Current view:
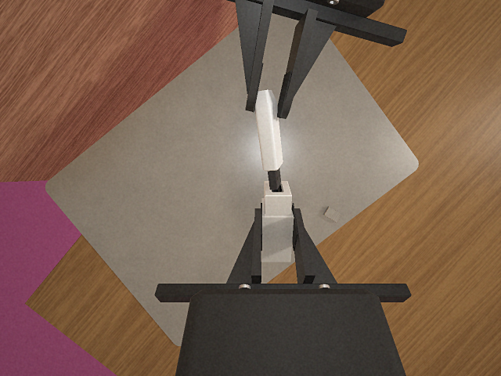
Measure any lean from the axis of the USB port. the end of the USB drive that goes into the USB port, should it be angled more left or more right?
left

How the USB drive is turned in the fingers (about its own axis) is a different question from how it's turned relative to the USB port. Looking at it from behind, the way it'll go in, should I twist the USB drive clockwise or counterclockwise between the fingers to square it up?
counterclockwise

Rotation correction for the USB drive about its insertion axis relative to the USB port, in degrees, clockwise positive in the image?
-16

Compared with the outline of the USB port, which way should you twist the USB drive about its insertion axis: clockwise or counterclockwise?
Twist it counterclockwise.
